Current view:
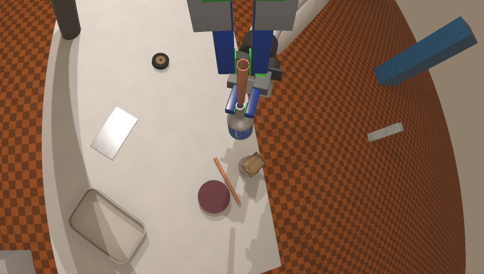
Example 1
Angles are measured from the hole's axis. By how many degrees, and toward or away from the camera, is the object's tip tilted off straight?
18.0 degrees, away from the camera.
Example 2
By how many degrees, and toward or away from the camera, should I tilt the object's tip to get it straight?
18.0 degrees, toward the camera.
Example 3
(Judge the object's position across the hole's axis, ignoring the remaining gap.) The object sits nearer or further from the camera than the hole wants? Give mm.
Nearer, 8.5 mm.
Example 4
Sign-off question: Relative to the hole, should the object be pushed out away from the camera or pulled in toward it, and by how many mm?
Out away from the camera, 8.5 mm
